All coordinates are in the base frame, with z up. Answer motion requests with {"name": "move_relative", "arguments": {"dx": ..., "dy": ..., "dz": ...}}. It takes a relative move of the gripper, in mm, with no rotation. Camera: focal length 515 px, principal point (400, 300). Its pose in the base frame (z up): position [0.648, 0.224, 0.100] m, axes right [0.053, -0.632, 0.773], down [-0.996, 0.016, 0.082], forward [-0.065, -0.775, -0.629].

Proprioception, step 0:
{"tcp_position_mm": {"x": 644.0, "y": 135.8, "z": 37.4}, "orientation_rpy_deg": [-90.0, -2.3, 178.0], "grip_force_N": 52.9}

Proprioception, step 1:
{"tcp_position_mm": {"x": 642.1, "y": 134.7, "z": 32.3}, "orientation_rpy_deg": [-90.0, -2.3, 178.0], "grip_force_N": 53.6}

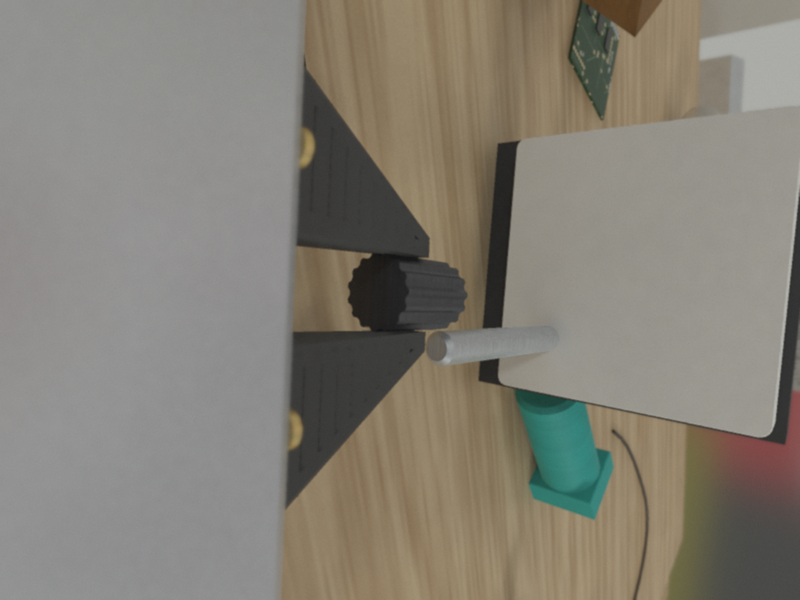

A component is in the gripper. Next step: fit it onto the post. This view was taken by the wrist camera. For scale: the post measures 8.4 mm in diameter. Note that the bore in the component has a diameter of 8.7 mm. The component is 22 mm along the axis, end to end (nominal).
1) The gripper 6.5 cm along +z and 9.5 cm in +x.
{"name": "move_relative", "arguments": {"dx": 95.0, "dy": 0.0, "dz": 65.0}}
